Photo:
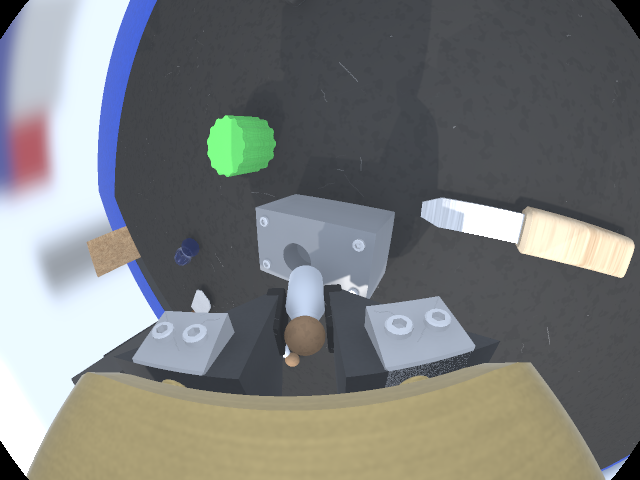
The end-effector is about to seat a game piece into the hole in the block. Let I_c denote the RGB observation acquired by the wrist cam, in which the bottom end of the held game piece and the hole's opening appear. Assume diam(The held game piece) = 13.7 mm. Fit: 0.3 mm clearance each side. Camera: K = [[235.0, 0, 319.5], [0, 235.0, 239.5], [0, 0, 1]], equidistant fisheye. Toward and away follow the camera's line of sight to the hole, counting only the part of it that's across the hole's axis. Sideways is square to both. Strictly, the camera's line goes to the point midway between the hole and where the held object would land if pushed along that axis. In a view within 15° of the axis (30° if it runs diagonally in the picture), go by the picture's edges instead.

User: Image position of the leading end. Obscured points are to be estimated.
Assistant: (305, 279)

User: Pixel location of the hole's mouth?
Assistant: (296, 258)

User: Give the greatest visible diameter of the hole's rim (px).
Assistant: 33 px

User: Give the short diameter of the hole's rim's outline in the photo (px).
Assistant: 24 px

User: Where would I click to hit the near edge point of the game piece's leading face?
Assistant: (315, 269)

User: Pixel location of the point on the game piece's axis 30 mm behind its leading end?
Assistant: (305, 329)

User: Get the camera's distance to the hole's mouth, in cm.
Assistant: 10.1 cm

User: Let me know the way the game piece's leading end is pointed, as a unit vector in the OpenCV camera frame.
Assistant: [-0.04, -0.37, 0.93]

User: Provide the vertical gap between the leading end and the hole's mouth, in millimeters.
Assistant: 3.8 mm

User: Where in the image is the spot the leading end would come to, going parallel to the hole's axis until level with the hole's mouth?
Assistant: (310, 275)

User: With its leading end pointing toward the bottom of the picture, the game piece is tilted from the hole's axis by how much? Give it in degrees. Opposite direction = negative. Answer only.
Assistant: -21.1

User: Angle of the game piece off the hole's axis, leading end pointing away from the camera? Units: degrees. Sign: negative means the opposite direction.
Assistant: +24.0

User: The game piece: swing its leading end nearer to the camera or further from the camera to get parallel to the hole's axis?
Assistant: nearer
